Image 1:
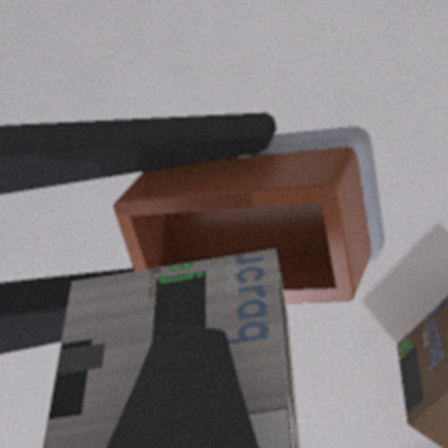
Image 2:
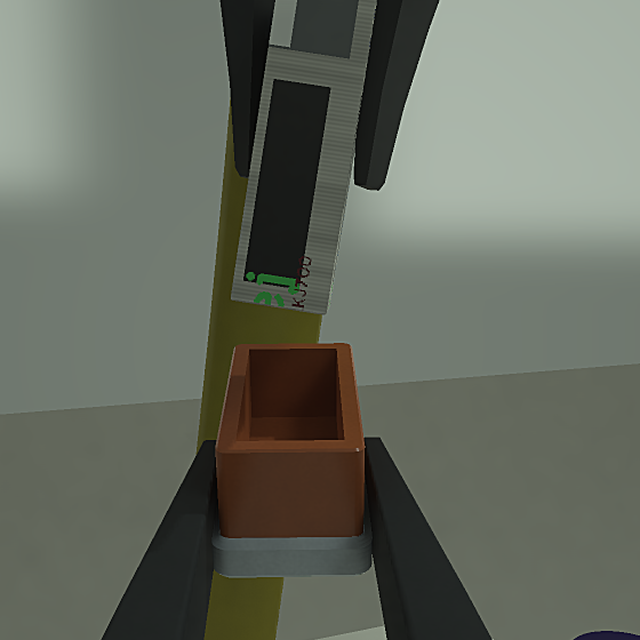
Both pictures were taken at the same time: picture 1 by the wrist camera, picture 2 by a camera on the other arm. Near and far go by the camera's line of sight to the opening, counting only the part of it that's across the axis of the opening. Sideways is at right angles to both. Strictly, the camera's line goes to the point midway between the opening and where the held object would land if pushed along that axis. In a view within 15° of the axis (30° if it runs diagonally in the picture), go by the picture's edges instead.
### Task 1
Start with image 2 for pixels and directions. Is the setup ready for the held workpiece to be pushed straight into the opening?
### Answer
Not yet. Swing the held workpiece's rear end 10° left and 17° to the near side, pivoting on its leading end. Turn it 4° counterclockwise, as seen from its rear end. Shift the held workpiece 3.3 mm to the far side. Then slide it straight in.

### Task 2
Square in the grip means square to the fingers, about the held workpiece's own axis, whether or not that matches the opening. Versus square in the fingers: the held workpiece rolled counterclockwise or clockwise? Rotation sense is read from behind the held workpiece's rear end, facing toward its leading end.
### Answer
counterclockwise
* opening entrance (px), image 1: (232, 252)
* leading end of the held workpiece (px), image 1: (182, 298)
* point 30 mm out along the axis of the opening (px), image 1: (175, 340)
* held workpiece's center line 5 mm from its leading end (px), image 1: (182, 316)
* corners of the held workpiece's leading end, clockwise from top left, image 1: (72, 280), (275, 248), (287, 314), (97, 343)
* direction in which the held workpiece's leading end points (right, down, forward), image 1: [-0.04, -0.73, 0.68]
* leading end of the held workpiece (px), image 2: (285, 303)
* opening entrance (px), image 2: (291, 389)
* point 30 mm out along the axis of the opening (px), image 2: (288, 227)
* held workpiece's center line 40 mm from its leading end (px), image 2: (323, 65)
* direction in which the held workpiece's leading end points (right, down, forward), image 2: [-0.16, 0.98, 0.08]
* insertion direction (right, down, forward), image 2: [0.01, 0.93, 0.38]
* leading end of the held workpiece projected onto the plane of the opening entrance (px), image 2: (287, 397)
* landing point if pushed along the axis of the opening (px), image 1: (215, 249)
